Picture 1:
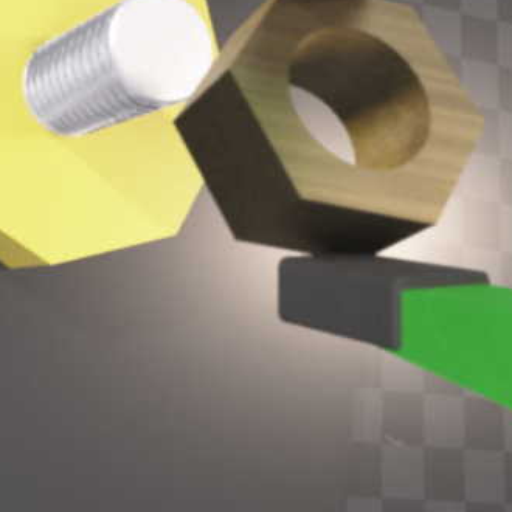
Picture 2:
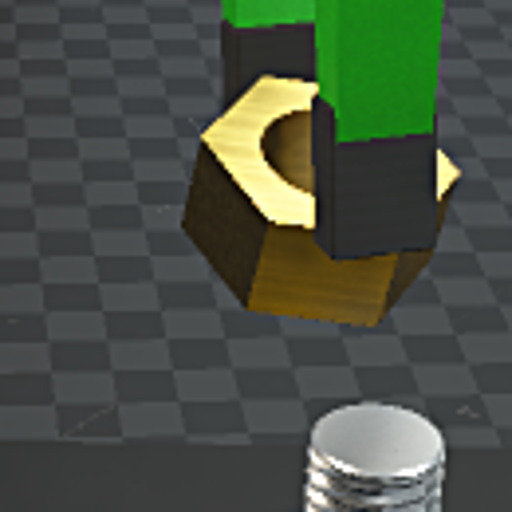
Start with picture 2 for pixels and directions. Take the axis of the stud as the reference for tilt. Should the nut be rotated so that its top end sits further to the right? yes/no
no
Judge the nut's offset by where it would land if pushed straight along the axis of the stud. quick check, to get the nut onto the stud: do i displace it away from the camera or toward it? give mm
toward the camera, 16 mm
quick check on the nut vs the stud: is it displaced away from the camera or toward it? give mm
away from the camera, 16 mm
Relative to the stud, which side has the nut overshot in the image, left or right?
Left
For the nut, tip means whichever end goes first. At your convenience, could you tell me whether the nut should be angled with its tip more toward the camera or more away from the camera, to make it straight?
Toward
